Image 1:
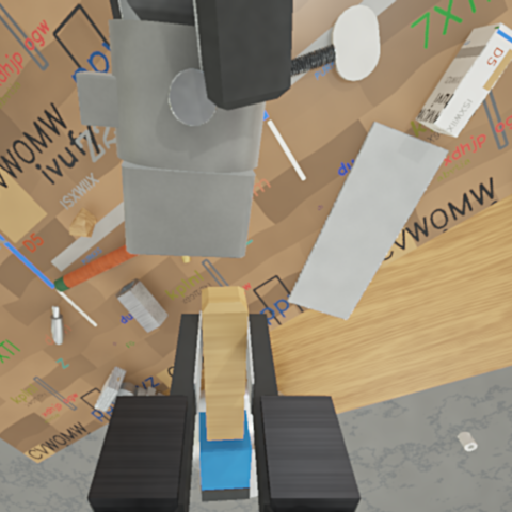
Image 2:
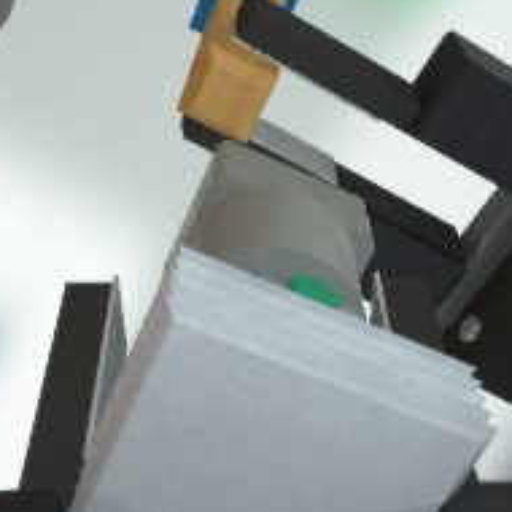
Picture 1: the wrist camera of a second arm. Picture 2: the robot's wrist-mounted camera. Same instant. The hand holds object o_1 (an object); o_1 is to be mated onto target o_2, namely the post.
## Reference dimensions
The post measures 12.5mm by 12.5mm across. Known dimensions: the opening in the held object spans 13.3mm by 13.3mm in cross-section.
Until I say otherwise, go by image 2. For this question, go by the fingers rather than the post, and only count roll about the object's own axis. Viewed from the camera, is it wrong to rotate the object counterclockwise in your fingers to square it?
No

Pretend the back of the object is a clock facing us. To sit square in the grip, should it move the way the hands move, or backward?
It should move backward, 25°.

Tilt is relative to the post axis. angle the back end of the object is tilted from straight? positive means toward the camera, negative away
+5°

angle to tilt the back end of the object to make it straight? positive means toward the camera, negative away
-5°

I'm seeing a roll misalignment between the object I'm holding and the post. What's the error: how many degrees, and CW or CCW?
2° CCW

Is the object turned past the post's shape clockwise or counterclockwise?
counterclockwise

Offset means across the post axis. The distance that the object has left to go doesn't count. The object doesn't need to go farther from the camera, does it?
No, it doesn't.

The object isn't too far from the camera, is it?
Yes, it is.

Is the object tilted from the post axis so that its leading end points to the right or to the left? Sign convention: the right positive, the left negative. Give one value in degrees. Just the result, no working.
-1
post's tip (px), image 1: (223, 294)
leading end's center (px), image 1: (186, 234)
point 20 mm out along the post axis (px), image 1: (223, 224)
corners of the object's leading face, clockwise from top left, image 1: (136, 213), (232, 218), (246, 259), (125, 254)
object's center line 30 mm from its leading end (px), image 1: (191, 69)
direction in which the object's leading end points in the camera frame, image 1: [-0.09, 0.83, 0.55]
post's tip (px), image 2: (226, 98)
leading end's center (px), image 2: (262, 237)
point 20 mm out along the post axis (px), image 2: (216, 145)
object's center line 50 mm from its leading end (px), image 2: (258, 424)
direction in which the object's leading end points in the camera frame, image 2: [0.00, -0.46, 0.89]
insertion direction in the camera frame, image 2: [0.03, -0.53, 0.85]
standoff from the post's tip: 22.6 mm
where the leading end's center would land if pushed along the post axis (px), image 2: (268, 176)
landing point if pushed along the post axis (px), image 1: (191, 319)
